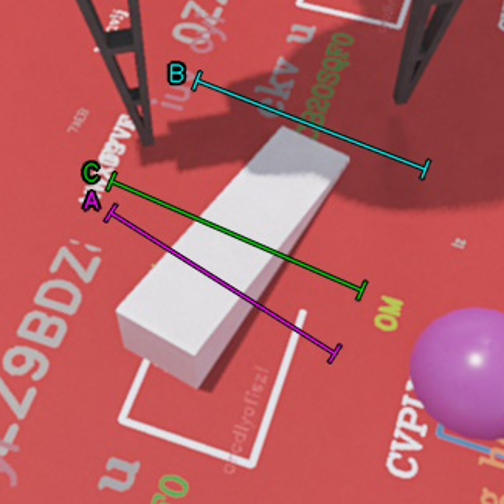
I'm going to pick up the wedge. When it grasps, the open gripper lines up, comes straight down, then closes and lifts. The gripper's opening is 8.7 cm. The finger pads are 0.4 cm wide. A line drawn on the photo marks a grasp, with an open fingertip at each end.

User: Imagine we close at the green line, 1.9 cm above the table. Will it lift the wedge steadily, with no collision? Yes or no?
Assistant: No
